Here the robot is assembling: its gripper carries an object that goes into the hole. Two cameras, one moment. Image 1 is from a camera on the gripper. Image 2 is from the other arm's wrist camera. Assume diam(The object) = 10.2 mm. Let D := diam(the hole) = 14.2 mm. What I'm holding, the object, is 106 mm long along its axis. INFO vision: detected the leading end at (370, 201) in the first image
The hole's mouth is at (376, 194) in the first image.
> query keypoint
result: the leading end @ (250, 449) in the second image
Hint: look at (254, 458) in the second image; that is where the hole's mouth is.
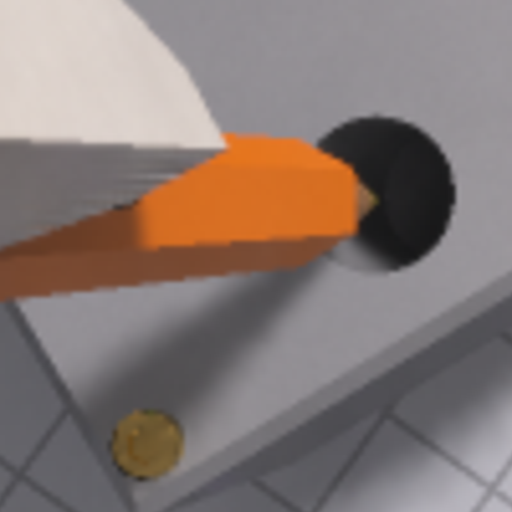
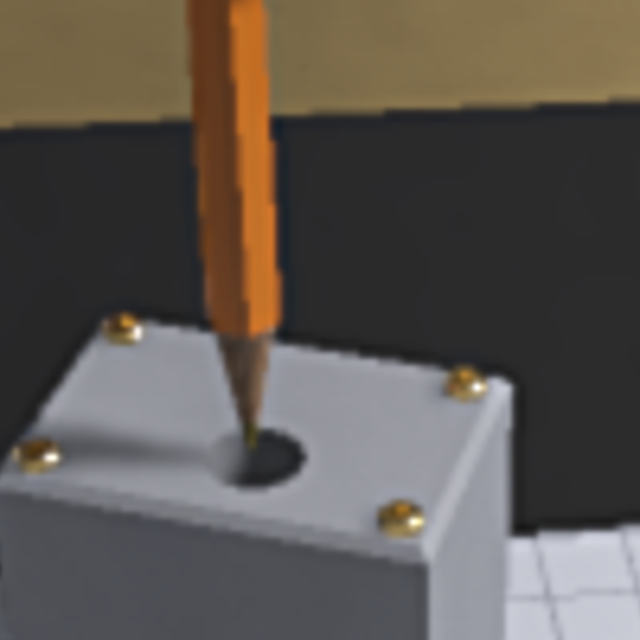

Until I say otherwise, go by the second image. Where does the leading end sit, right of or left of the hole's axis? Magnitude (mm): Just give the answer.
Left, 0.5 mm
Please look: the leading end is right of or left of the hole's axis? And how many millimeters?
Left, 0.5 mm
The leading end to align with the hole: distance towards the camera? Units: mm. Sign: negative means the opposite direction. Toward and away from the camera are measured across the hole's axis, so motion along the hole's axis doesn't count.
-0.3
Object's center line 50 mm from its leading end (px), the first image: (180, 205)
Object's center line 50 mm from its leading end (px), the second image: (231, 131)
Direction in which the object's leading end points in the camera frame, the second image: [0.02, 0.80, 0.60]
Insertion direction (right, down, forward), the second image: [0.01, 0.80, 0.60]
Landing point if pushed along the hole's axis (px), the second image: (251, 460)
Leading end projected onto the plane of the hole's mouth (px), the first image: (376, 201)
